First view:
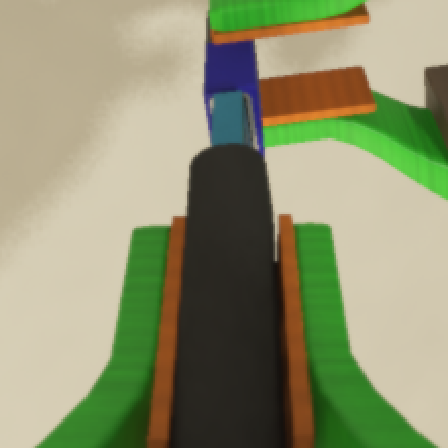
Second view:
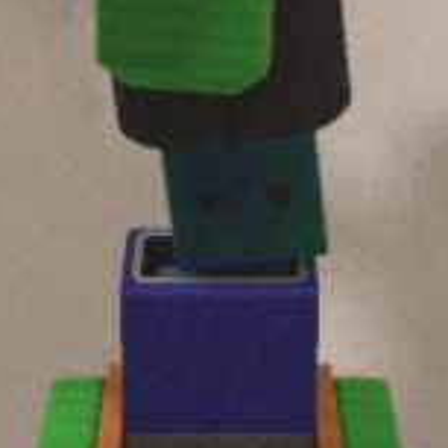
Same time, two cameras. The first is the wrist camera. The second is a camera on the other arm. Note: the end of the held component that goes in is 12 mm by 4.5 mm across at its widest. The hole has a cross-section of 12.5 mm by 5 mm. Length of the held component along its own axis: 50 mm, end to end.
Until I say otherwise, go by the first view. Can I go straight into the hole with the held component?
No. Swing the held component's tail end 7° to the near side, pivoting on its tip. Move the held component 2.6 mm to the far side. Then push it straight in.

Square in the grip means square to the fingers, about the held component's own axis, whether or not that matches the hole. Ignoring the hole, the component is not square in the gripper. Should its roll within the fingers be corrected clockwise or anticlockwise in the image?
Clockwise
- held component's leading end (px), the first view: (233, 121)
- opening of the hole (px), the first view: (234, 132)
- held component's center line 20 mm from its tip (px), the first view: (232, 244)
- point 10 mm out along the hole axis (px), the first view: (235, 181)
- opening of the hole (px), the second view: (219, 256)
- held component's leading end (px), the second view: (252, 247)
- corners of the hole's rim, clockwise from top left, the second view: (144, 236), (294, 236), (299, 278), (139, 278)
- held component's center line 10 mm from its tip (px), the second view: (237, 133)
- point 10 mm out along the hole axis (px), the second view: (219, 145)
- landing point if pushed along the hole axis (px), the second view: (252, 257)
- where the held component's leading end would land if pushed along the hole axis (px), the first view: (232, 117)
